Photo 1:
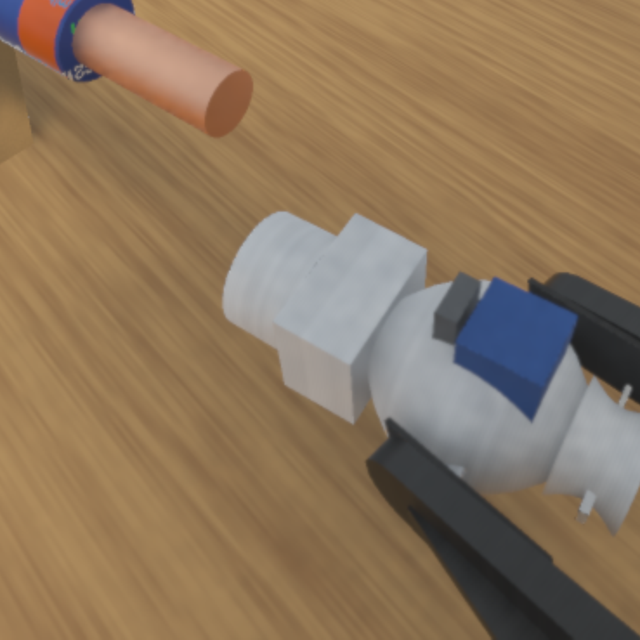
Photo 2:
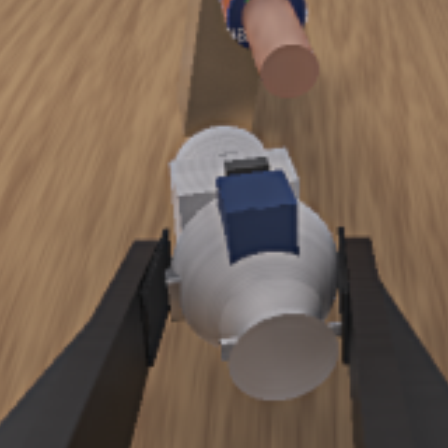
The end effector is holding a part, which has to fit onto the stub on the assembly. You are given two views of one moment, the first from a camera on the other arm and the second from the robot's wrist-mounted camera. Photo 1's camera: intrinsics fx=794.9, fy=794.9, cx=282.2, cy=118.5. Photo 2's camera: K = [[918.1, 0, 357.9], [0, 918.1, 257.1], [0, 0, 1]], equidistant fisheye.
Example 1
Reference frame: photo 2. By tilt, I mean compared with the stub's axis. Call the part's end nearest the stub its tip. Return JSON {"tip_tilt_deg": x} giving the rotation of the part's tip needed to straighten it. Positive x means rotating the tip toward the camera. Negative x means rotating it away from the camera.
{"tip_tilt_deg": 2}

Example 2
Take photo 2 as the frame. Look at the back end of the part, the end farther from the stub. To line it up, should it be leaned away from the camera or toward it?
Away

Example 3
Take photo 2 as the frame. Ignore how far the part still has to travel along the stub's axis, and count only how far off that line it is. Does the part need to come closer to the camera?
Yes.

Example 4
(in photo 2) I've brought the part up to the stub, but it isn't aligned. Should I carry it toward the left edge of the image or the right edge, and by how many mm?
The right edge, 21 mm

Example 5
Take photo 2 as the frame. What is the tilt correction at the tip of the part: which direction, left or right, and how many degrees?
Right, 3°

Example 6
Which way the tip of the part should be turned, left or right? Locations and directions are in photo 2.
It should be turned to the right.
